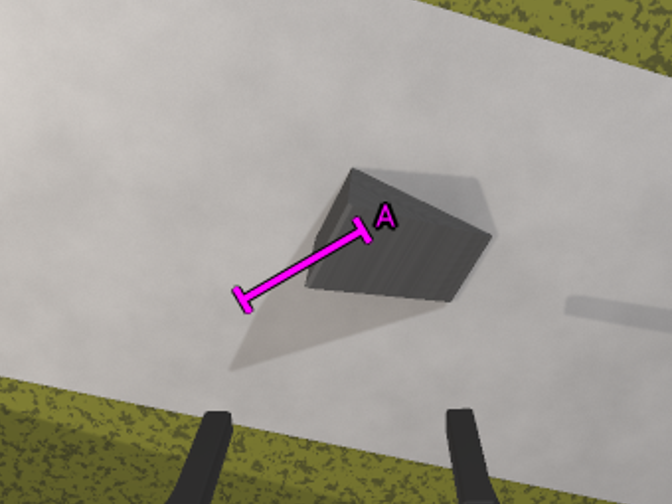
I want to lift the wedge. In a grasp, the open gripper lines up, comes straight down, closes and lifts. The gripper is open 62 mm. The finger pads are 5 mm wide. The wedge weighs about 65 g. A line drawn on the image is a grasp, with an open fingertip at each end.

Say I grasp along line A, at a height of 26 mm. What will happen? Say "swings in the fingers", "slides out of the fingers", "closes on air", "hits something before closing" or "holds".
hits something before closing
